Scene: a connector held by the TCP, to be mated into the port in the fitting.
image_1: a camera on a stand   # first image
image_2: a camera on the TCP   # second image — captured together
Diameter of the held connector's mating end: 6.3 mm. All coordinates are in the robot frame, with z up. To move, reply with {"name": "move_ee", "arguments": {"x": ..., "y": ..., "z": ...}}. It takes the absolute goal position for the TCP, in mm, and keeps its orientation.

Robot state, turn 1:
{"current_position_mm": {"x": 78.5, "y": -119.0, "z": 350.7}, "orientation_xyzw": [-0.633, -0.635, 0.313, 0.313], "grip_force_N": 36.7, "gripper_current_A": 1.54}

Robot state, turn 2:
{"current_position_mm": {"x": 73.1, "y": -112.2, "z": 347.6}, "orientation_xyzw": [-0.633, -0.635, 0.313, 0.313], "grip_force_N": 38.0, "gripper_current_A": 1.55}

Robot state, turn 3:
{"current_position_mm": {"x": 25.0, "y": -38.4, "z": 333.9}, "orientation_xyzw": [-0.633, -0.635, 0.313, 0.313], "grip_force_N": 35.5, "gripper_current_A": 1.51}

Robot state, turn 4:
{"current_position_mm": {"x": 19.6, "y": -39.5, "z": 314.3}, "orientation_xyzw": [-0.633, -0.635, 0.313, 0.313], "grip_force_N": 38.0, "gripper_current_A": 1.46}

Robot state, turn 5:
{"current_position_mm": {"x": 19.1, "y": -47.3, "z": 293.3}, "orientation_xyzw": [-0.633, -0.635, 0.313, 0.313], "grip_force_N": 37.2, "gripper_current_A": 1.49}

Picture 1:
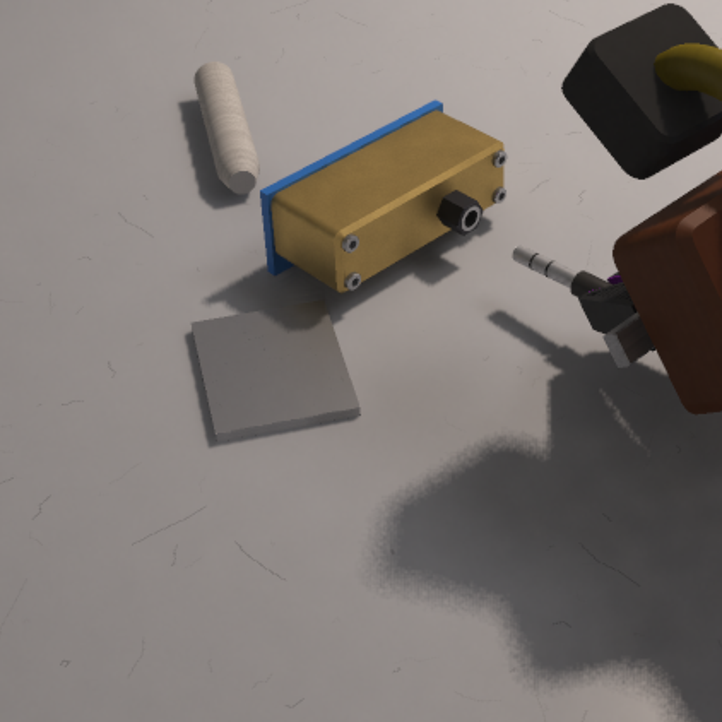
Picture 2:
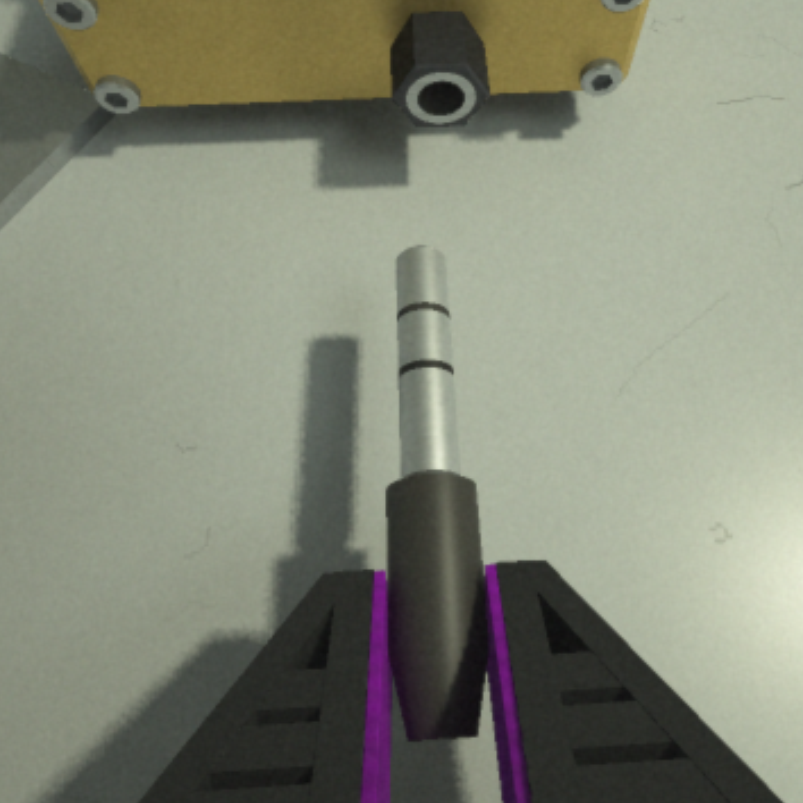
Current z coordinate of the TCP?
293.3 mm
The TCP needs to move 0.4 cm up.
{"name": "move_ee", "arguments": {"x": 19.1, "y": -47.3, "z": 297.3}}
